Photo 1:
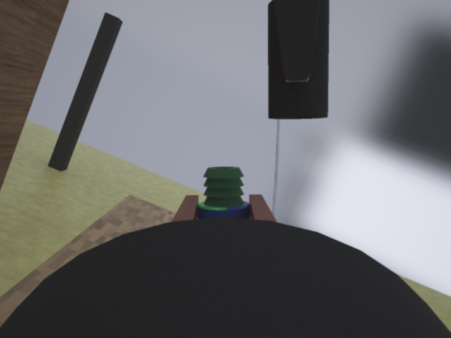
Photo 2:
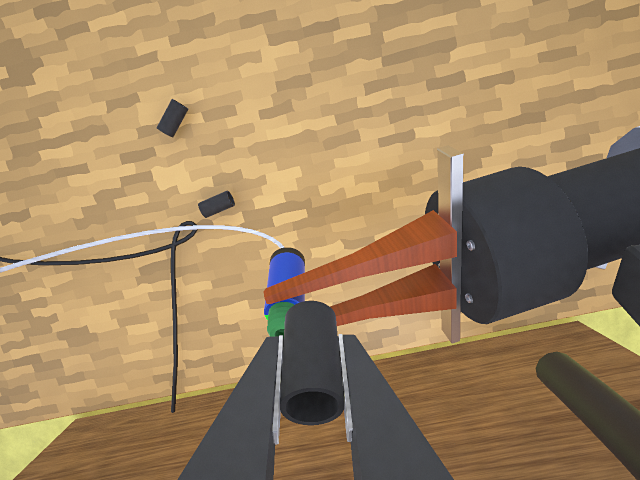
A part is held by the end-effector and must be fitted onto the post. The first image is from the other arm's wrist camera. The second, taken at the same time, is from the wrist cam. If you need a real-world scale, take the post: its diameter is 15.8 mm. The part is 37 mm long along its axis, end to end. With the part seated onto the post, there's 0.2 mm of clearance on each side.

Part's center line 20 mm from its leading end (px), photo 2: [311, 361]
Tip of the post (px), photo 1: [223, 167]
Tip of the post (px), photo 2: [283, 334]
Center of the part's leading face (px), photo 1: [297, 118]
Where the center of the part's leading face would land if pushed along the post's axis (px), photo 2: [309, 288]
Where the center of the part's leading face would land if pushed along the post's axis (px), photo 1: [297, 171]
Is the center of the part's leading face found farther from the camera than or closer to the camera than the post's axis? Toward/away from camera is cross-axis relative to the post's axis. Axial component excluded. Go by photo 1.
Closer
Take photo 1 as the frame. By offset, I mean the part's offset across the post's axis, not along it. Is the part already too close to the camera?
Yes
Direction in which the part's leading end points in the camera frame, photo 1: [0.01, 1.00, 0.09]
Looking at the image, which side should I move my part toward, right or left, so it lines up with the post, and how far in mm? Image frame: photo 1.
Left, 26.6 mm
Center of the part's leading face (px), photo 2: [310, 318]
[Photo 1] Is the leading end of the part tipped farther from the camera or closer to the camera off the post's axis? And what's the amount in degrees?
0°
